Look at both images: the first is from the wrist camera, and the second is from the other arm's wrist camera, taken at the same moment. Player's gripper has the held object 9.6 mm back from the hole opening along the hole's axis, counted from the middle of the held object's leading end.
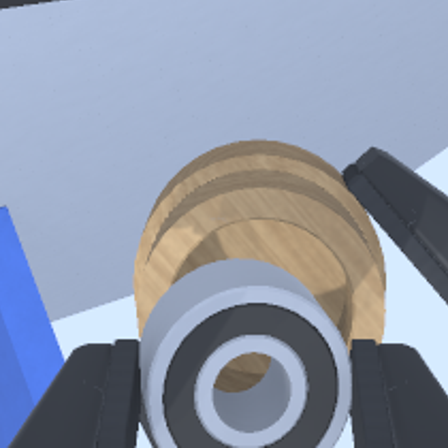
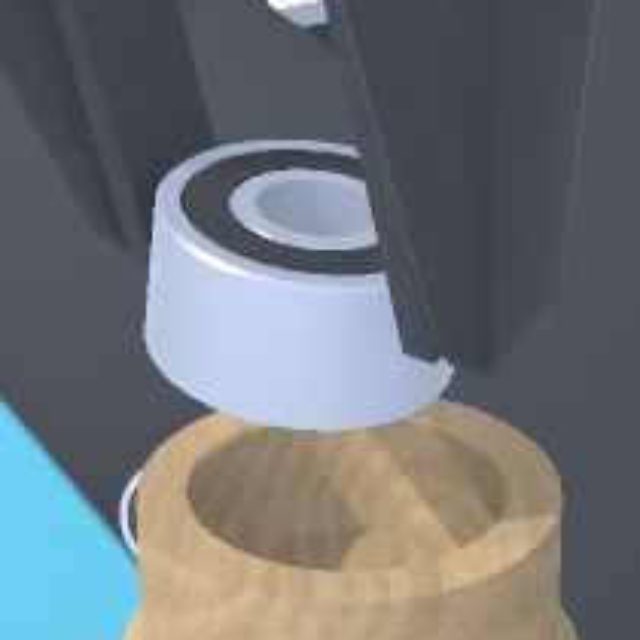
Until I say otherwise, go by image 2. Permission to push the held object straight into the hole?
Not yet. Tilt the held object's tail end 7 deg to the left and 7 deg away from the viewer, pivoting on its leading end. Move the held object 3 mm to the right and 1 mm toward the viewer. Then slide it straight in.
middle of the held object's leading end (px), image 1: (235, 355)
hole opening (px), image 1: (261, 312)
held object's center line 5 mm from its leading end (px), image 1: (243, 374)
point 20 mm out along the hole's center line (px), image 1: (264, 381)
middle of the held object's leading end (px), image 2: (300, 339)
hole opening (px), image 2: (348, 482)
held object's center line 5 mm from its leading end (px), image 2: (308, 269)
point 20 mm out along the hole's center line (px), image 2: (346, 186)
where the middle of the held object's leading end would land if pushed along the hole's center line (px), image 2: (302, 476)
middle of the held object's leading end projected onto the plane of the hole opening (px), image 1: (236, 324)
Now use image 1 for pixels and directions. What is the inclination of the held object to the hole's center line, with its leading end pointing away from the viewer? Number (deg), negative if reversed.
-1
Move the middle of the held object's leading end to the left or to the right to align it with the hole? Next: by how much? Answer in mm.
right, 3 mm
